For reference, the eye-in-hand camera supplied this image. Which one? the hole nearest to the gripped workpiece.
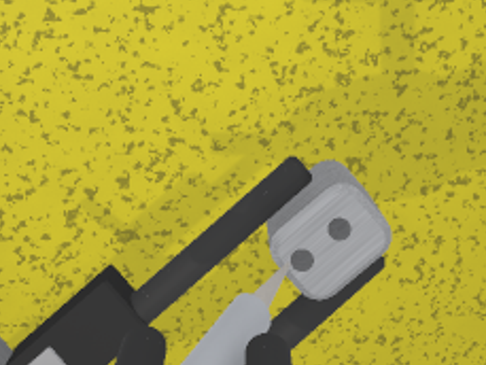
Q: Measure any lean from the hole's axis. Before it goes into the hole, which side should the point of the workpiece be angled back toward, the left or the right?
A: It should be angled back toward the left.

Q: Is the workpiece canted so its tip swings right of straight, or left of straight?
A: Right

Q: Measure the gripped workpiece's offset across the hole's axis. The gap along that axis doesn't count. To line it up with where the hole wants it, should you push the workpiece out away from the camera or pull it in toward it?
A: Push out

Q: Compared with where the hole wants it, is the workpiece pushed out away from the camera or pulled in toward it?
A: Pulled in
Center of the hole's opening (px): [302, 260]
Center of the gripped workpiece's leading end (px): [288, 264]
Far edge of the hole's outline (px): [304, 271]
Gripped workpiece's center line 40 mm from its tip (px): [224, 349]
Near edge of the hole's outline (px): [299, 249]
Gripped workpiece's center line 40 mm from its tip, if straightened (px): [304, 347]
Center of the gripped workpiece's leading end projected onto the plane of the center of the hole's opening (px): [287, 258]
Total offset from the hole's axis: 4 mm
